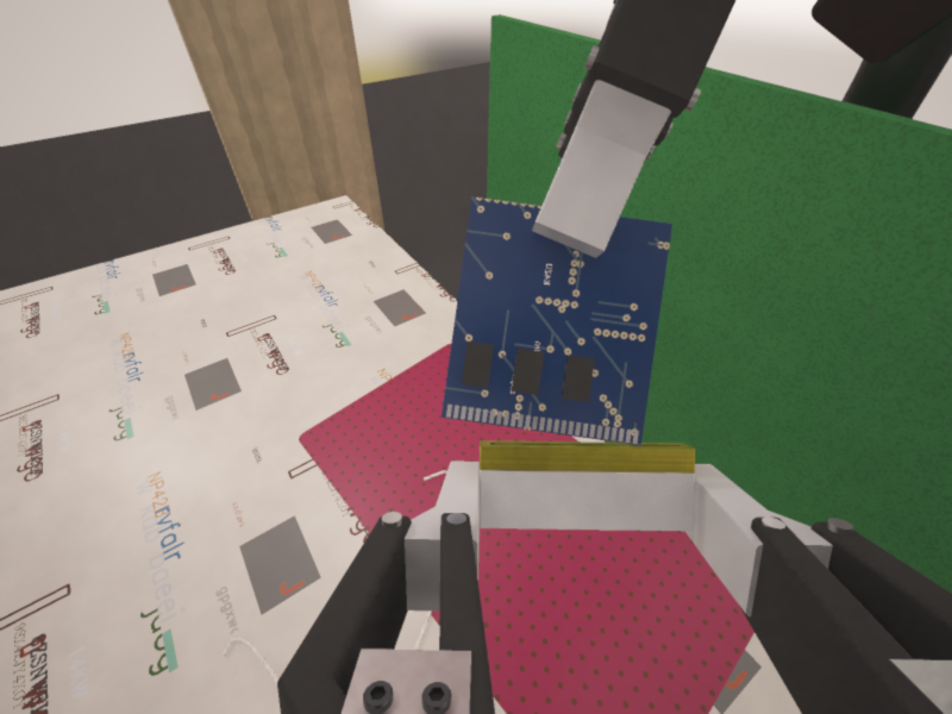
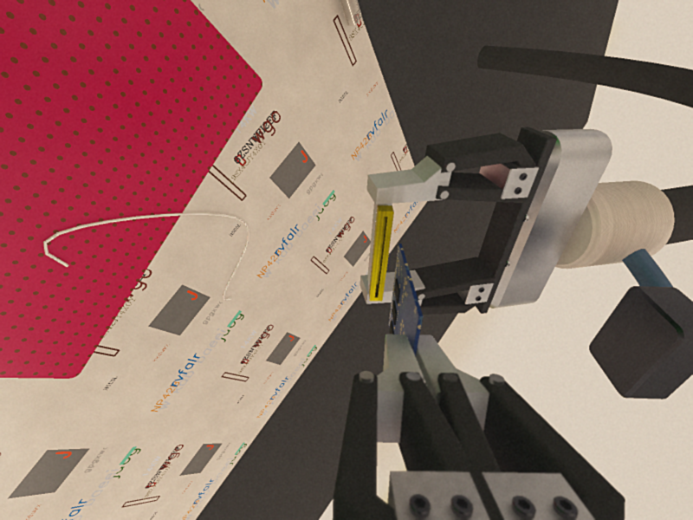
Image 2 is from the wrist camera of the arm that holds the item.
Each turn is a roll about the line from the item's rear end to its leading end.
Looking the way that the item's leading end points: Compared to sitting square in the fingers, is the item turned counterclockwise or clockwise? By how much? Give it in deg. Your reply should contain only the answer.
0°
